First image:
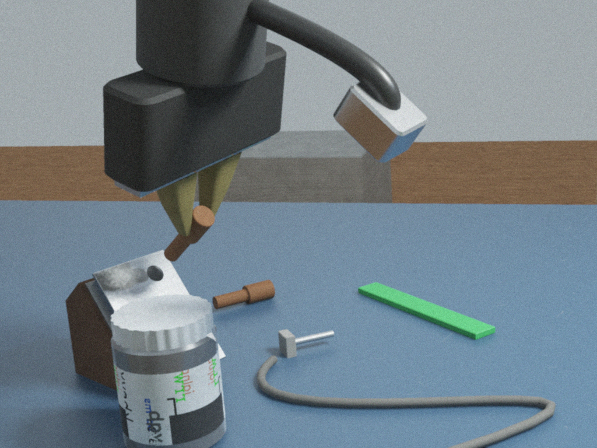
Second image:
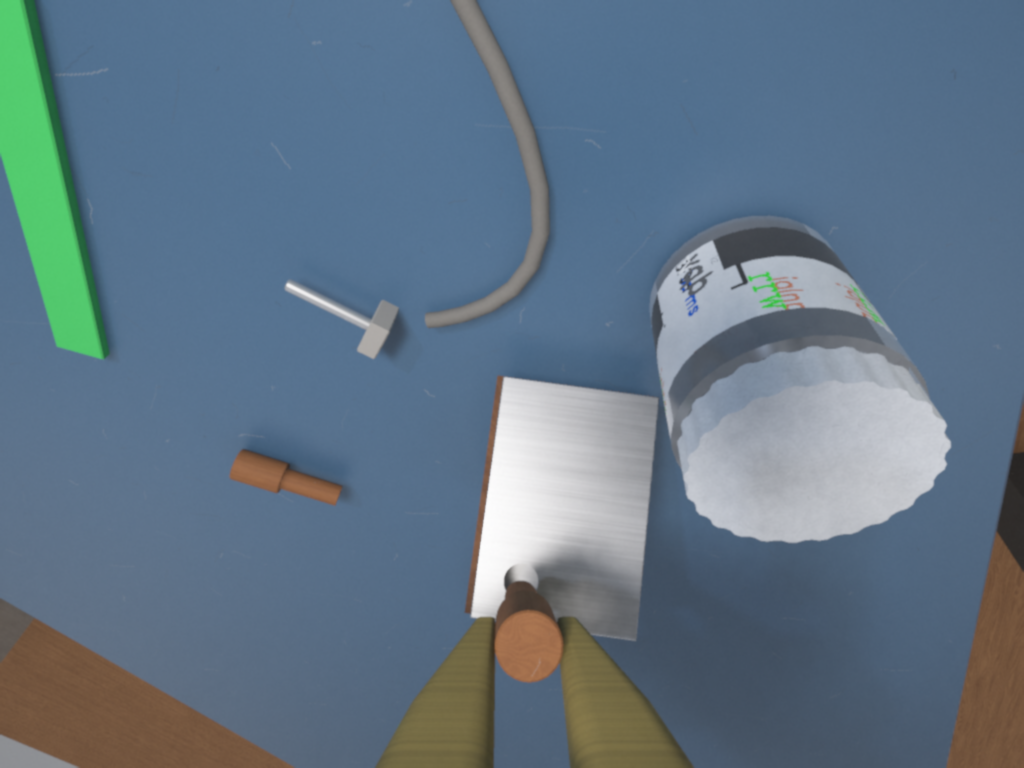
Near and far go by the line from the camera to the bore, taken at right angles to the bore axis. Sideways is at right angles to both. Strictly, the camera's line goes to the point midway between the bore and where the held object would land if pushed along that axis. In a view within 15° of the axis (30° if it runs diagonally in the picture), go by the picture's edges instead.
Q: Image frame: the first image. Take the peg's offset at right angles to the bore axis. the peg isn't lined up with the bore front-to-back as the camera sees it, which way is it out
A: back, away from the camera

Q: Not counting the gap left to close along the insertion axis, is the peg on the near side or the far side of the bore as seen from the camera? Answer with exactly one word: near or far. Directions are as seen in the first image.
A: far

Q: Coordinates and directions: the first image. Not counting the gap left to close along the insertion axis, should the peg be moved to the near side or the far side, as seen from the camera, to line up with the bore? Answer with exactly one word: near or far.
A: near
